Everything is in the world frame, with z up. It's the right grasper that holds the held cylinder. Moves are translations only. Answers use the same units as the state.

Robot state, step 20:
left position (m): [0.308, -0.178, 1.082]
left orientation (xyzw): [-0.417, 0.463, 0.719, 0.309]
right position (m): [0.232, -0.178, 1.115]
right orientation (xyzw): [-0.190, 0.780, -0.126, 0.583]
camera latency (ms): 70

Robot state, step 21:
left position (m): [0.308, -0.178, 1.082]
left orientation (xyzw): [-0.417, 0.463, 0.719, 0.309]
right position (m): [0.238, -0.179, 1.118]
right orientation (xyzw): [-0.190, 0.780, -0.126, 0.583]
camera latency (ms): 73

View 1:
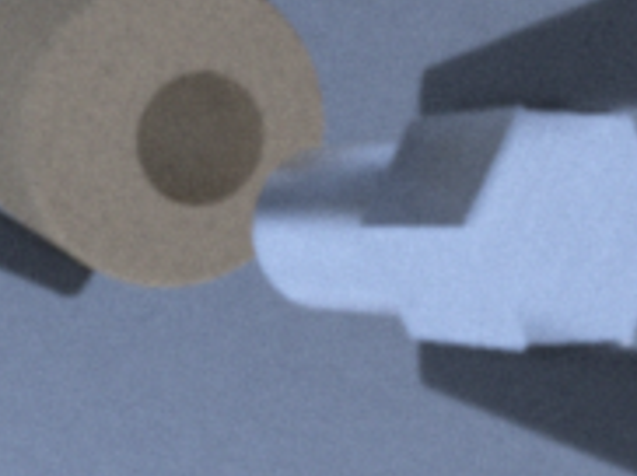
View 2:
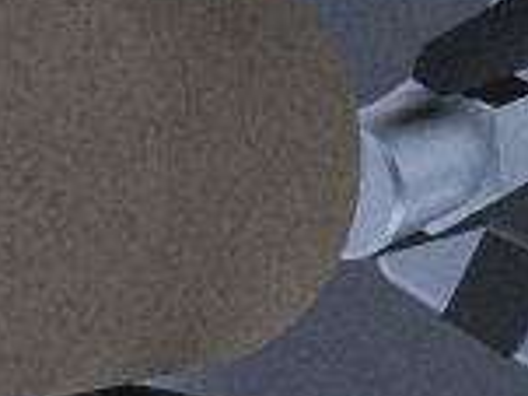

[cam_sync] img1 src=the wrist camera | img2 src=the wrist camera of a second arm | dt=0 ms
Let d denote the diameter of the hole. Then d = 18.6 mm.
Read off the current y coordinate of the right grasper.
-0.179 m

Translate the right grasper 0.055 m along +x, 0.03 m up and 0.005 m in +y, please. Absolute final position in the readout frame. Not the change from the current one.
[0.293, -0.174, 1.148]
